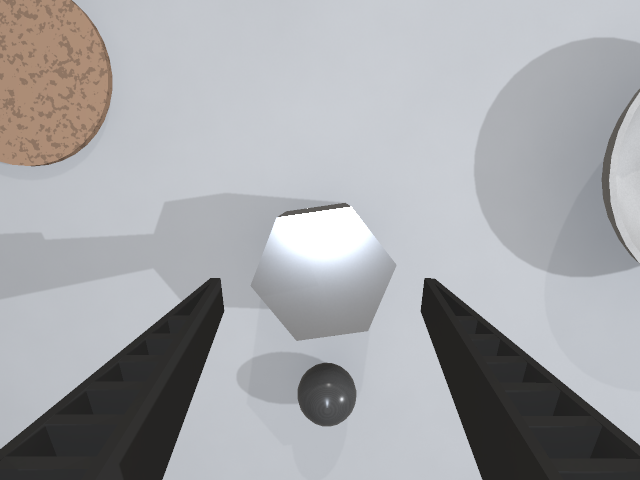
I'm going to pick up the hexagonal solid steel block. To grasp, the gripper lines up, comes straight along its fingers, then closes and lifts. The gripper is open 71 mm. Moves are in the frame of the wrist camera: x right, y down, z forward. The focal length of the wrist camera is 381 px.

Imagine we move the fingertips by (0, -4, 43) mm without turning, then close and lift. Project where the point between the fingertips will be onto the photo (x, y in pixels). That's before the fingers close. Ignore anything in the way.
(322, 273)

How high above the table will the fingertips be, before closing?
27 mm

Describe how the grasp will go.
It's held firmly, and lifts cleanly.

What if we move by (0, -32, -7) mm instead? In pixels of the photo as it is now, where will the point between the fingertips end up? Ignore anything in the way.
(322, 203)
